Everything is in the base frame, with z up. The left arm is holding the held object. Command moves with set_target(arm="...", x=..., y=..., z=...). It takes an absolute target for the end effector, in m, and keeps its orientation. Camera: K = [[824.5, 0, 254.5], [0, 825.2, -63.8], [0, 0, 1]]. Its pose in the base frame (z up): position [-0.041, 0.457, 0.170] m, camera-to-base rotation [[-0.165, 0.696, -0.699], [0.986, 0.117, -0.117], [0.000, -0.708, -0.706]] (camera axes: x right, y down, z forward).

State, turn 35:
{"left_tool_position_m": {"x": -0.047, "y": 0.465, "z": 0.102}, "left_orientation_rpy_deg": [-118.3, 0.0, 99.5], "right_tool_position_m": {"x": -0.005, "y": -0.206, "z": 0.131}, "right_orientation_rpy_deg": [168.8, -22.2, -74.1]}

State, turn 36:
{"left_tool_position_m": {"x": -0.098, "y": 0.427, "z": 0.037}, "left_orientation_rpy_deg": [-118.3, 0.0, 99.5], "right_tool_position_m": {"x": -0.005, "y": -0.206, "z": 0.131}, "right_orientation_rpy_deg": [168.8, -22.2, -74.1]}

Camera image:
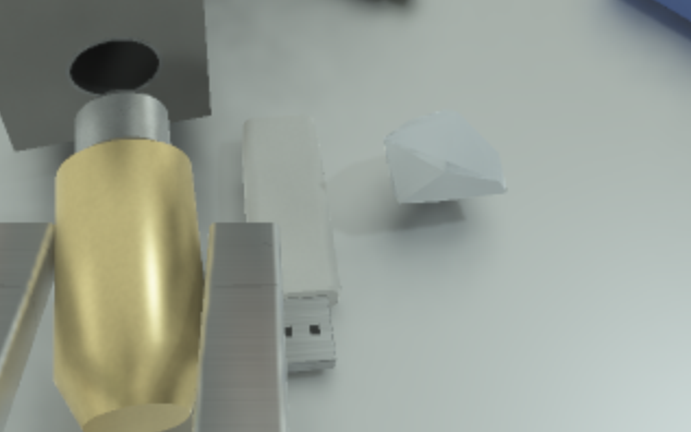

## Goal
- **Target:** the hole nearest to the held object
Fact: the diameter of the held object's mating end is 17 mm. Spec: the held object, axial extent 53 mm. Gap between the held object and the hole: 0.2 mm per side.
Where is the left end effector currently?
{"x": -0.098, "y": 0.427, "z": 0.037}
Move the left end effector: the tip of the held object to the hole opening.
set_target(arm="left", x=-0.107, y=0.423, z=0.036)
